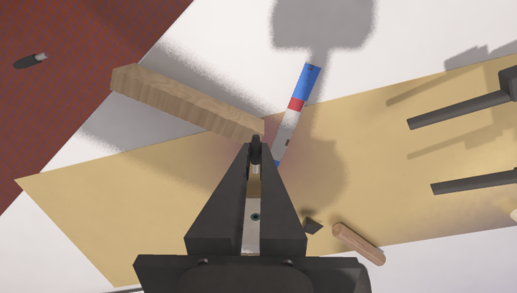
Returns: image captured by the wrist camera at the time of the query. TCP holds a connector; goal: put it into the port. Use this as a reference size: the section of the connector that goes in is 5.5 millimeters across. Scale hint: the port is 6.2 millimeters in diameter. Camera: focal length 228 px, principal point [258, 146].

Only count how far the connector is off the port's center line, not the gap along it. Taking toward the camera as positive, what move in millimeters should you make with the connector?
-12.6 mm

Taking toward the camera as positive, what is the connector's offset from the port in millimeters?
12.6 mm
